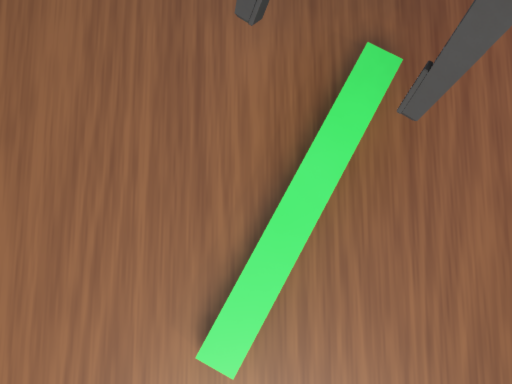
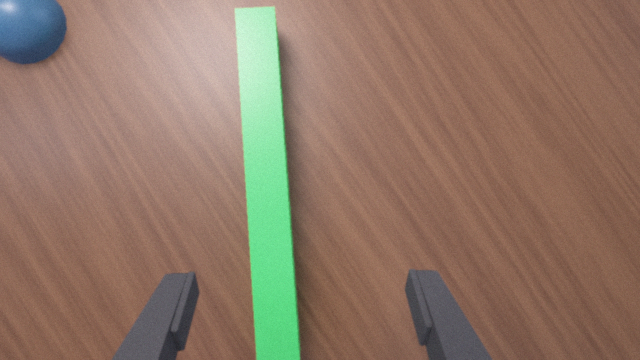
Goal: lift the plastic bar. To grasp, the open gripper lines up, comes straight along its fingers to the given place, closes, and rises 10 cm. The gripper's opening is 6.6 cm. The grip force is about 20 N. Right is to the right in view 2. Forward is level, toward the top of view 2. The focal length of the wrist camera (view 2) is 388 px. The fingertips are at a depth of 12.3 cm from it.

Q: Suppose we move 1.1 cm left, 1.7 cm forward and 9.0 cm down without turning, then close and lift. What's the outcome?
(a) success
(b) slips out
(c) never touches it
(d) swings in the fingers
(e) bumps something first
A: a
